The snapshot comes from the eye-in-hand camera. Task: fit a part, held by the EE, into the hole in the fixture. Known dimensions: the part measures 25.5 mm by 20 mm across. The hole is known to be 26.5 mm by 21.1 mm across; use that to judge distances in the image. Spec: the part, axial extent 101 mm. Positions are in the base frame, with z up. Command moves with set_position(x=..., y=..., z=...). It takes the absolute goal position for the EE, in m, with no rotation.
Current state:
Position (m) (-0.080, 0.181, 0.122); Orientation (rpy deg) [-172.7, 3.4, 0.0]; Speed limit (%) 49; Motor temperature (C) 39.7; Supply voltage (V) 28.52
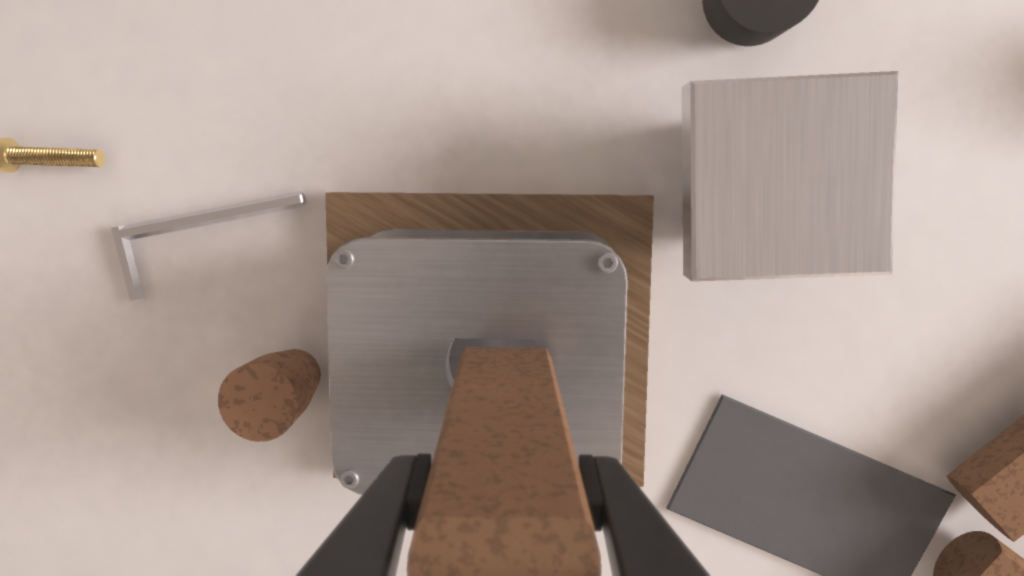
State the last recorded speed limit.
49%
